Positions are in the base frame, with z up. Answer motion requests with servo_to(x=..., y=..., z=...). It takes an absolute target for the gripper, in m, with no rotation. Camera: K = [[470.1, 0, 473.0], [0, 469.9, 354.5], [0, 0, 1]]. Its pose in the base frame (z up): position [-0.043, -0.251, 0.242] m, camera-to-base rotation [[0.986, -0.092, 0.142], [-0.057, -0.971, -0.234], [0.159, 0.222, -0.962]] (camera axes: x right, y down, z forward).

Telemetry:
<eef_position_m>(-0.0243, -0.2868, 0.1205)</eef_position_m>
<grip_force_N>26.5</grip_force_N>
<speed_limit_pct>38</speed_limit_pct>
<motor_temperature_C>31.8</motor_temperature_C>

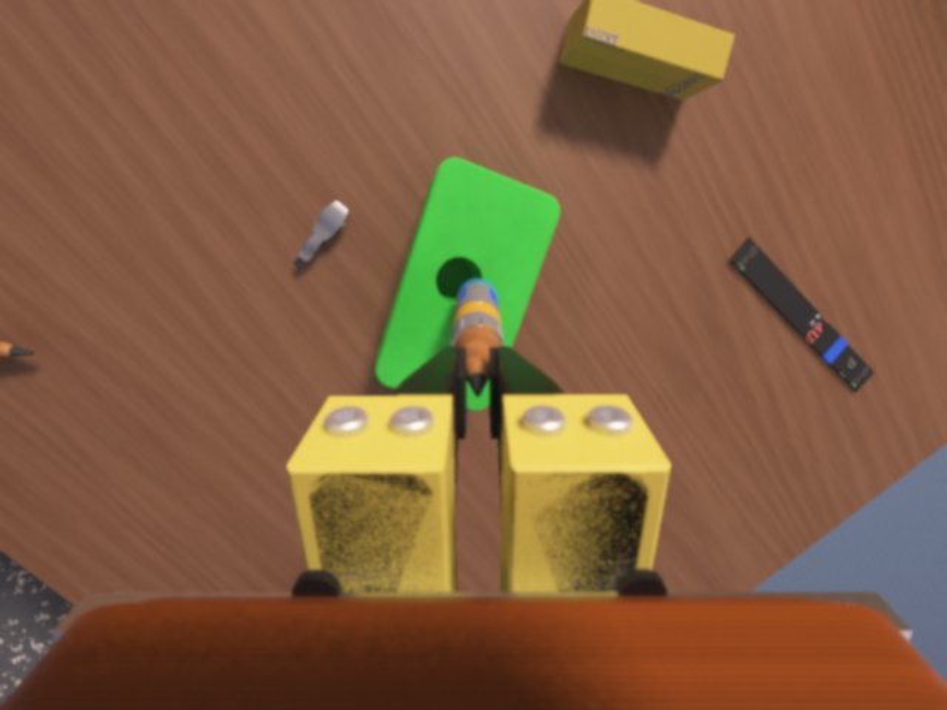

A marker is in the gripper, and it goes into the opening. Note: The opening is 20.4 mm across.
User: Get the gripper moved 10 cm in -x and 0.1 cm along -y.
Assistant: servo_to(x=-0.1243, y=-0.2878, z=0.1205)
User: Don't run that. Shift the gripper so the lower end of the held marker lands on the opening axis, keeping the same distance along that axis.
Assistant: servo_to(x=-0.0306, y=-0.2798, z=0.1205)
